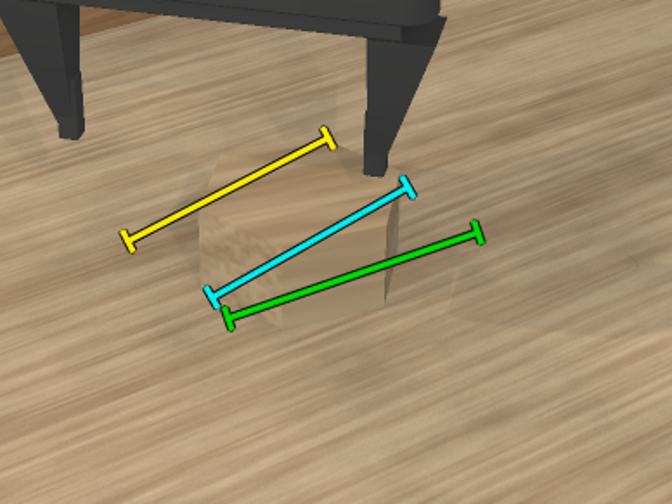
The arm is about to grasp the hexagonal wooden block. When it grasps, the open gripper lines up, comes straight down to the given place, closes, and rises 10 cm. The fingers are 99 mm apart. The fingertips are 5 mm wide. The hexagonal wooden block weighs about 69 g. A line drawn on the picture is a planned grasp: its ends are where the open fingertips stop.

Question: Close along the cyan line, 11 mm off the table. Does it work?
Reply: Yes.
